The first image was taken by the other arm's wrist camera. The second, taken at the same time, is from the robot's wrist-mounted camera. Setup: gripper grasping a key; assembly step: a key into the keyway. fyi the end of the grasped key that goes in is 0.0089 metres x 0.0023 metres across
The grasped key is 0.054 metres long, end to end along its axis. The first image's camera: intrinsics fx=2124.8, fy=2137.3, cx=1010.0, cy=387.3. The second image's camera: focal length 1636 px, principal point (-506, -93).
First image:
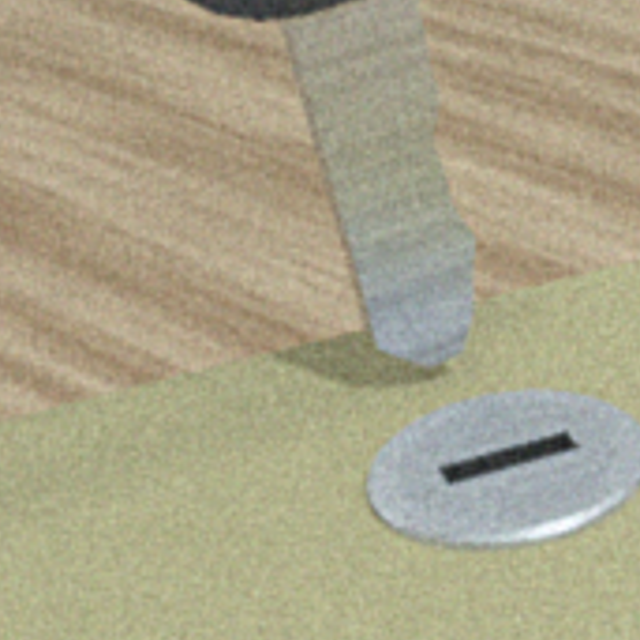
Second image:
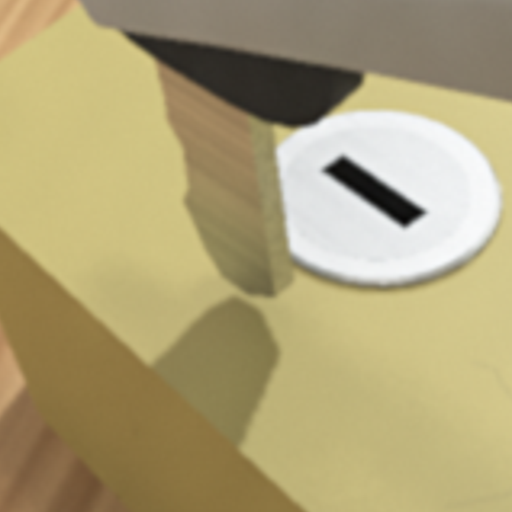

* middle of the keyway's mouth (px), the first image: (509, 458)
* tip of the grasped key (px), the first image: (439, 354)
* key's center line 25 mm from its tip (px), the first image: (358, 40)
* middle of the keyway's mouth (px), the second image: (373, 191)
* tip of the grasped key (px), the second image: (244, 278)
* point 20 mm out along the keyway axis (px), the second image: (342, 37)
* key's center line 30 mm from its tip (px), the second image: (206, 56)
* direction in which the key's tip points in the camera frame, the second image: [0.37, 0.70, 0.61]
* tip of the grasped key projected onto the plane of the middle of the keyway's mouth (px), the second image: (246, 286)
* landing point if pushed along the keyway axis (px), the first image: (441, 369)
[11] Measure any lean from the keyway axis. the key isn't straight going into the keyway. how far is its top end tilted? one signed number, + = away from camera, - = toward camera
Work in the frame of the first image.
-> -2°
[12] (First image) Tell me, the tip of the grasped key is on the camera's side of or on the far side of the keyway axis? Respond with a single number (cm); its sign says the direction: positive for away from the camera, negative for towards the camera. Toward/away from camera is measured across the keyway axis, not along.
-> 1.40
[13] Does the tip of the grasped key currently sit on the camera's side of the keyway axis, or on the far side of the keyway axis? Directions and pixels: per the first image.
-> far side
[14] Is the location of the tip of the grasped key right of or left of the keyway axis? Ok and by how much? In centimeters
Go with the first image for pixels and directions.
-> left, 0.36 cm
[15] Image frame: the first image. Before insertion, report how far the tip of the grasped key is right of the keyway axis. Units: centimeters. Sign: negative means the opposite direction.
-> -0.36
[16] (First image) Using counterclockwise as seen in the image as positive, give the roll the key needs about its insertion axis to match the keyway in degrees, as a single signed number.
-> -6
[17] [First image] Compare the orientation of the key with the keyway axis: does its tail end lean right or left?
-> left
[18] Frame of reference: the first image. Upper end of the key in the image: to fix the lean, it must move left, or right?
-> right
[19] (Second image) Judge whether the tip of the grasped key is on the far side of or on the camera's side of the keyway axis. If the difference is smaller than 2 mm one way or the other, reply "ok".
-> camera's side
